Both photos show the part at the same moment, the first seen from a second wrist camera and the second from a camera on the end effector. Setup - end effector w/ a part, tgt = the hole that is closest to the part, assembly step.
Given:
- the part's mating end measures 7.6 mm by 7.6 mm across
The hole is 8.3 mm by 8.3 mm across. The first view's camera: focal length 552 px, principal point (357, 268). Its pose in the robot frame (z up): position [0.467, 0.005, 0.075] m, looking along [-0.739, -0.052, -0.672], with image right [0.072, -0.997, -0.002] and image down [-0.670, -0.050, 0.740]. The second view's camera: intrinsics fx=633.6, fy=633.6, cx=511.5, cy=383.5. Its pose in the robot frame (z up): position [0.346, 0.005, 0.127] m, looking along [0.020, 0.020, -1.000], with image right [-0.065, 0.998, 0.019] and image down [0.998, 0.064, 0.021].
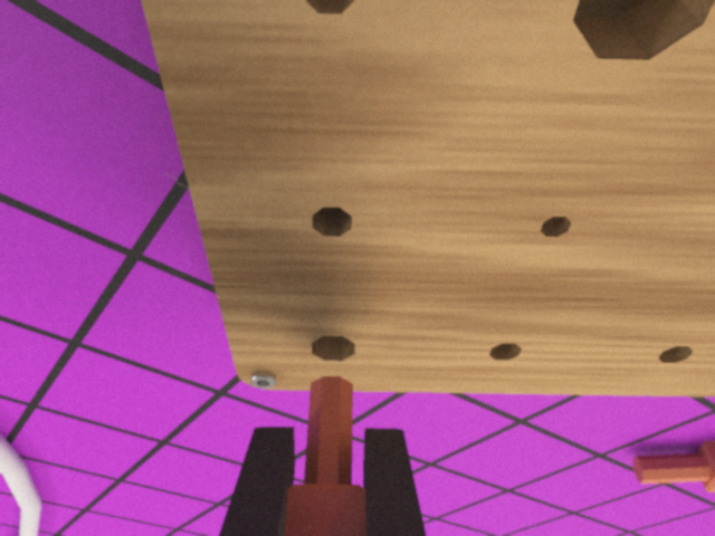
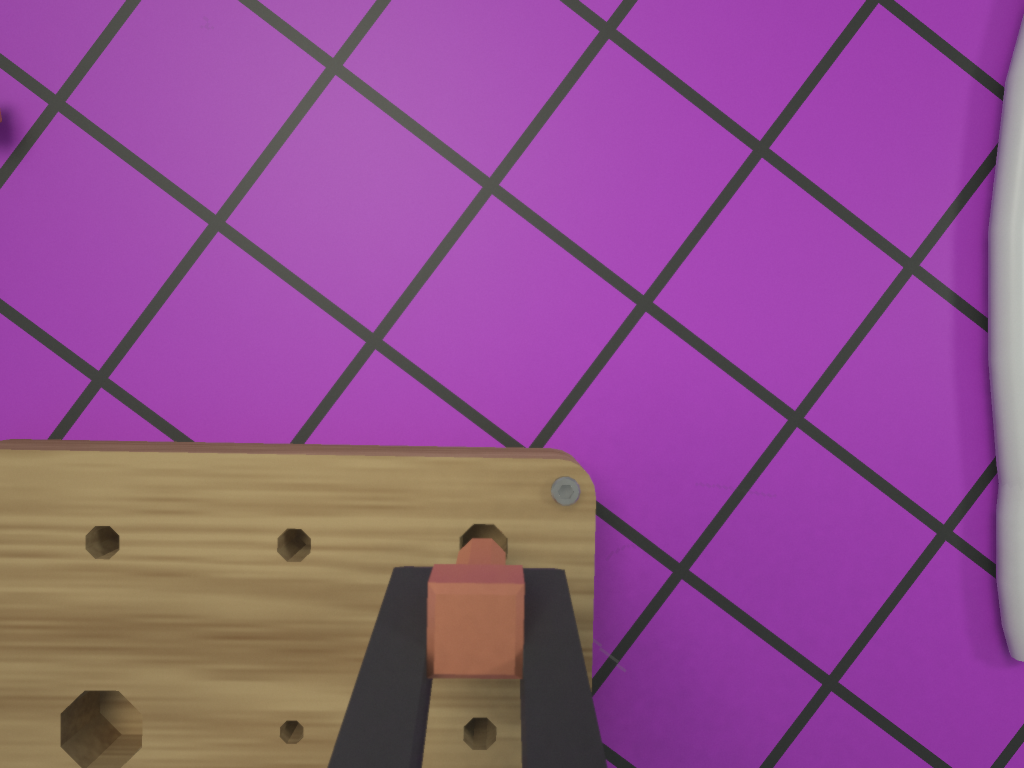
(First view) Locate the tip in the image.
(331, 386)
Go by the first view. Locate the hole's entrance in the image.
(333, 349)
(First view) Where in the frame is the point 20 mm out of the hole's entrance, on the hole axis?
(329, 449)
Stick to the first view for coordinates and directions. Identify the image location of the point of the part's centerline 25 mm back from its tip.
(326, 532)
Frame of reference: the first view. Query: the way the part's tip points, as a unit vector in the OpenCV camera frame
[0.00, -0.74, 0.67]
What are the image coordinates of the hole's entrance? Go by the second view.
(483, 547)
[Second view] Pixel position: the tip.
(481, 561)
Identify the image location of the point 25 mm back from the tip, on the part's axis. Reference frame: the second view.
(476, 621)
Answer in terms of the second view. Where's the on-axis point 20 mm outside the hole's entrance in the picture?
(479, 586)
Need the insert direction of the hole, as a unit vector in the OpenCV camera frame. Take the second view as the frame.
[-0.02, -0.02, 1.00]
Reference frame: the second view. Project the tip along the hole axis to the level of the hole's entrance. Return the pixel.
(483, 547)
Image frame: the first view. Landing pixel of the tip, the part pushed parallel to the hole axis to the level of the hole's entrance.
(333, 349)
